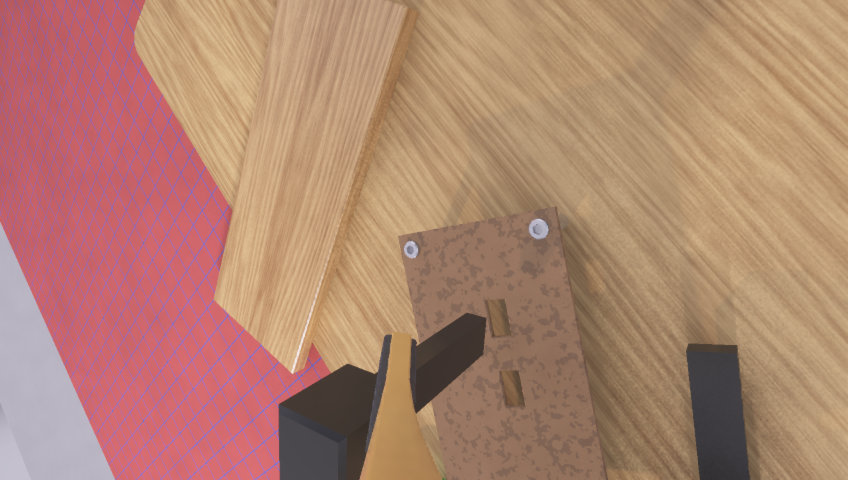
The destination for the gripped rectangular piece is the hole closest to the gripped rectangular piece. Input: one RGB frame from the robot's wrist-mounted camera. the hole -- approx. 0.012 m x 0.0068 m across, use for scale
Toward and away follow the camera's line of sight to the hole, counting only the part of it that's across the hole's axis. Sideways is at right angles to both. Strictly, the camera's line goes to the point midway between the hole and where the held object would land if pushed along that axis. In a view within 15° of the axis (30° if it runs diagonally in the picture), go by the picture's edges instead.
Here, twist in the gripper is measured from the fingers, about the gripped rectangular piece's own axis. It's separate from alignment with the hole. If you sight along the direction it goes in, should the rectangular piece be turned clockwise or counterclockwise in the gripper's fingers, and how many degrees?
Clockwise, 9 degrees

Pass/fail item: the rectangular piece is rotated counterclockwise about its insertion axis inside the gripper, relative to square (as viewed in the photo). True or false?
True

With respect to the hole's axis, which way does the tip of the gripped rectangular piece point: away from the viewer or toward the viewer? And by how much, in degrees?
0 degrees

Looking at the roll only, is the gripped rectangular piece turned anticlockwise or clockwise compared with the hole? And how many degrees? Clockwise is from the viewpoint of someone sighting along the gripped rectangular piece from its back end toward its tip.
clockwise, 18 degrees

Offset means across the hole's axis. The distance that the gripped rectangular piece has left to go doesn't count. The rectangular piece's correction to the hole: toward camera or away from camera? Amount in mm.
Toward camera, 2.6 mm.

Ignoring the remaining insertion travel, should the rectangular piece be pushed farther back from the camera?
No.

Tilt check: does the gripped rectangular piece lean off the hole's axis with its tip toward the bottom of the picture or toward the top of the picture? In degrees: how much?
up, 2 degrees

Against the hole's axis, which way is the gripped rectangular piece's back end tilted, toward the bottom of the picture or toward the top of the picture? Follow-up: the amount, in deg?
down, 2 degrees

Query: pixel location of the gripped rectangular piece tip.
(475, 333)

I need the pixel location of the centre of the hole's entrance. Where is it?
(498, 318)

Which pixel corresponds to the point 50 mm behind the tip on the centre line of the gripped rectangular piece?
(373, 412)

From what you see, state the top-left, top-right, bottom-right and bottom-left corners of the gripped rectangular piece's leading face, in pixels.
(466, 312), (486, 317), (483, 354), (463, 348)

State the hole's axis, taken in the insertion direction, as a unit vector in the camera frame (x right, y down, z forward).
[0.55, -0.14, 0.82]

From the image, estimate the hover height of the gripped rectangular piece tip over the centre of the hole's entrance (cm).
1.19 cm

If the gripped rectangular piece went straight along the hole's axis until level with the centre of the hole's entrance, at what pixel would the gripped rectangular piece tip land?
(492, 322)

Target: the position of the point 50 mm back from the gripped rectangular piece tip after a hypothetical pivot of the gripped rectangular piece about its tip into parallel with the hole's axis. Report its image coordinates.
(367, 404)
